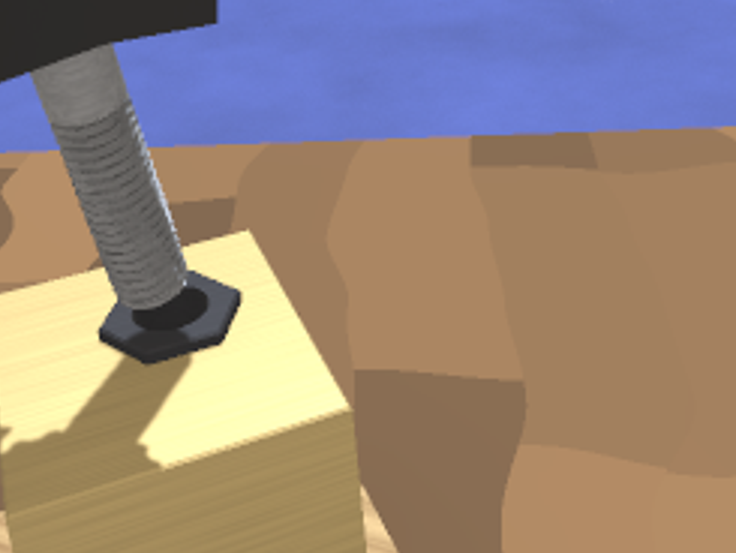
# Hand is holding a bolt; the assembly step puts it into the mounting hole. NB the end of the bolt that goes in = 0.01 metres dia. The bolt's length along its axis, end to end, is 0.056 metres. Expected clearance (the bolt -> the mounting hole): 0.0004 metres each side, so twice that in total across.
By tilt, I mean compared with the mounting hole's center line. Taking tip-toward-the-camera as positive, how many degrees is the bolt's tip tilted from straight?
-10.0 degrees

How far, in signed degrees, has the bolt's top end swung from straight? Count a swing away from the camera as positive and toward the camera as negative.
-10.0°

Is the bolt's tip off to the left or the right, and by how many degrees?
The right, 7.8°

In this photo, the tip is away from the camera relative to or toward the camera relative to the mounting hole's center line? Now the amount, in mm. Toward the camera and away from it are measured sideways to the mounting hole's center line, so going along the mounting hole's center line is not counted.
6.4 mm toward

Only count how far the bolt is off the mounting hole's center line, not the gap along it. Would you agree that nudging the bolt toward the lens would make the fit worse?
Yes

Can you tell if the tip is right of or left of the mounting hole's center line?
left

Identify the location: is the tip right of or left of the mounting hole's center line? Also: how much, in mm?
1.8 mm left

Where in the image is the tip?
[152, 283]

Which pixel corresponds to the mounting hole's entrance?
[170, 307]

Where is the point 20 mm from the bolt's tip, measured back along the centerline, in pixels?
[109, 163]

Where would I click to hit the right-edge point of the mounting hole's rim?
[208, 299]

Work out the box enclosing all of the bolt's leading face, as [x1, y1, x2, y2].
[116, 257, 188, 310]

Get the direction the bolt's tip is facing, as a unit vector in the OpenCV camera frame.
[0.16, 0.85, 0.50]

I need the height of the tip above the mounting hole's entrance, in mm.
8.2

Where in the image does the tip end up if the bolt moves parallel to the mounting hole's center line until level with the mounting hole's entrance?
[161, 336]
